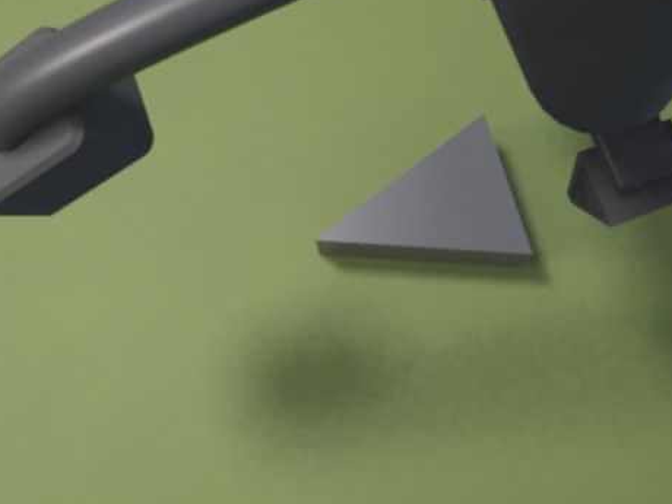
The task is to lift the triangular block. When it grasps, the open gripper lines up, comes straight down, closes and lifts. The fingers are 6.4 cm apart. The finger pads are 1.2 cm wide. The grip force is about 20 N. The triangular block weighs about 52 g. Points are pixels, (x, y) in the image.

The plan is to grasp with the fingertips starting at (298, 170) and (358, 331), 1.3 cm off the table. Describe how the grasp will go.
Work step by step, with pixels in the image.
Way in: clear.
The fingers overlap it by 1.7 cm from their tips.
Width at the pads: 0.8 cm
Once gripped, the pads press on it about 20° from head-on.
Weight: about 52 g
Center of mass: (442, 210), 4.3 cm horizontally from the middle of where it's gripped
The pads can hold that.
Answer: It's held firmly, and lifts cleanly.
